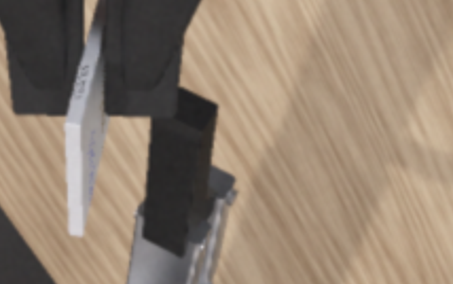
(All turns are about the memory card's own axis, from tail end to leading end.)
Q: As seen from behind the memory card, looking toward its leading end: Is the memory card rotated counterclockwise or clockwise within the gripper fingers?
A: clockwise
